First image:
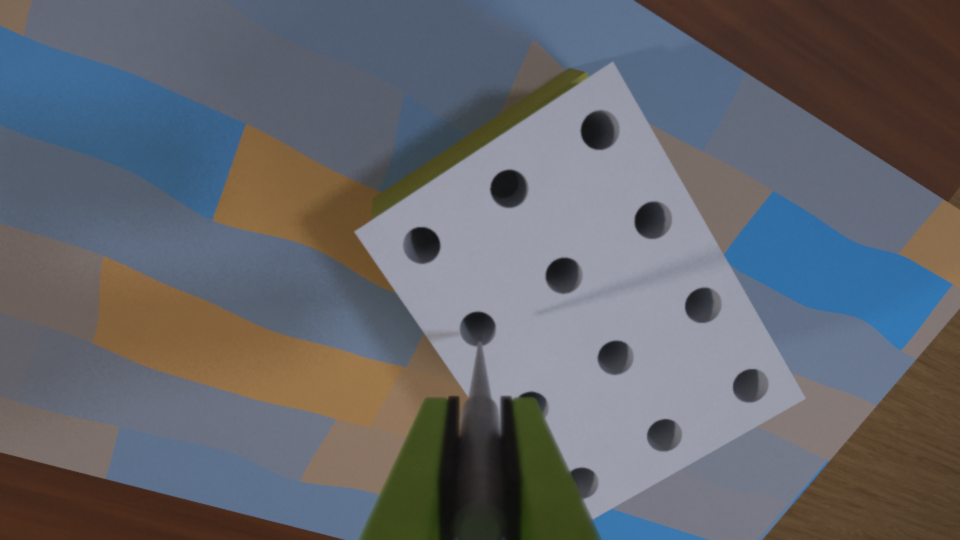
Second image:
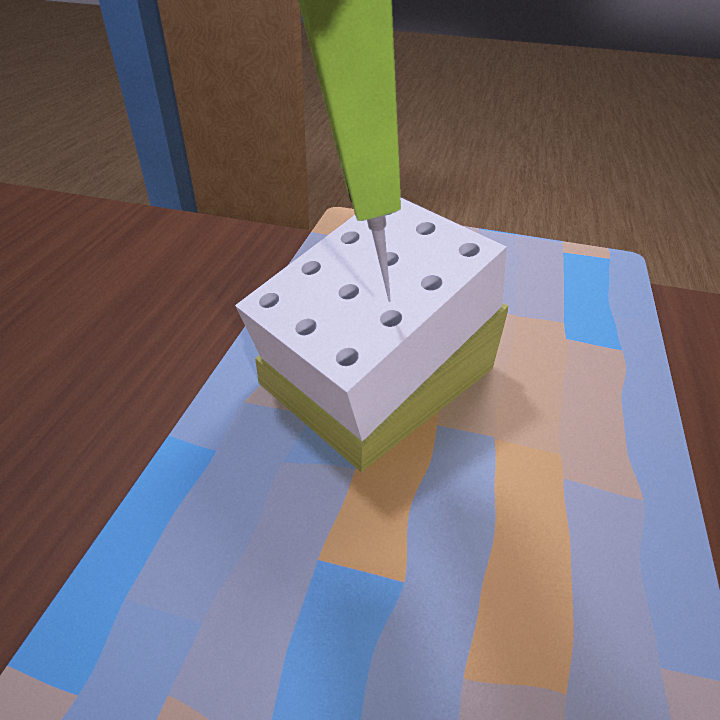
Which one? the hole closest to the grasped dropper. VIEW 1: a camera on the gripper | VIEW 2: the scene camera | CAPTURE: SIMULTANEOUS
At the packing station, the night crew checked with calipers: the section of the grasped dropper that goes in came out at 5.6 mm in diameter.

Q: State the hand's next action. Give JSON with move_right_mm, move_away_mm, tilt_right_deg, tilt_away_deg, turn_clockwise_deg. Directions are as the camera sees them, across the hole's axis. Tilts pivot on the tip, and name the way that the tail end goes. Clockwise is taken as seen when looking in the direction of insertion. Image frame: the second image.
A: {"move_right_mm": -0.7, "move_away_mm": -0.7, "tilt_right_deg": 0, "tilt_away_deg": 0, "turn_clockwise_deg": 0}
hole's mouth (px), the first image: (477, 329)
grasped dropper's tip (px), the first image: (480, 343)
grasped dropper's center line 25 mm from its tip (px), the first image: (480, 376)
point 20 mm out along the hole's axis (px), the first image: (477, 350)
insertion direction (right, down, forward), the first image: [0.00, -0.19, 0.98]
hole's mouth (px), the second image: (391, 318)
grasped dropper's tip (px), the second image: (389, 301)
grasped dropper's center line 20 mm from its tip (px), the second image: (384, 270)
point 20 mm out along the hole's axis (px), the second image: (386, 289)
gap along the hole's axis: 11.5 mm
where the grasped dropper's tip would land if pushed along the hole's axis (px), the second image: (392, 317)
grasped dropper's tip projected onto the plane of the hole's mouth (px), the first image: (480, 331)
